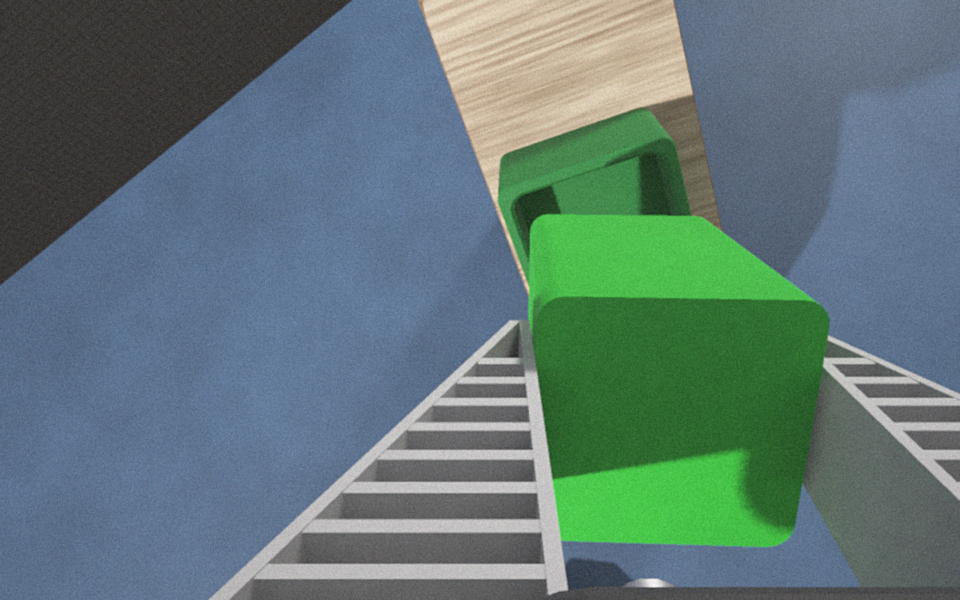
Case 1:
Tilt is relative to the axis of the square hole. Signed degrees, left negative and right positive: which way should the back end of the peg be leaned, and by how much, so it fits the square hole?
-3°
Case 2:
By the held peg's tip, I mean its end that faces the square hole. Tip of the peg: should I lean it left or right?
Right.
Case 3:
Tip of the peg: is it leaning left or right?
Left.
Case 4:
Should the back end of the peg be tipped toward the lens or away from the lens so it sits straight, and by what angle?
Away from the lens, 10°
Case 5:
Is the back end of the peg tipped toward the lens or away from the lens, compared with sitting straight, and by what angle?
Toward the lens, 10°
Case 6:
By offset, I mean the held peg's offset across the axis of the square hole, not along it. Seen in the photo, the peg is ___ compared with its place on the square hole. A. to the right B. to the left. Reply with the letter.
B
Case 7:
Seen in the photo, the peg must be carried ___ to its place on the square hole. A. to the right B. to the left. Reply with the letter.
A
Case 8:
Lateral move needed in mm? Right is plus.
1.5 mm
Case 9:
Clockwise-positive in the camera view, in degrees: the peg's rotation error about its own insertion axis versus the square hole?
20°
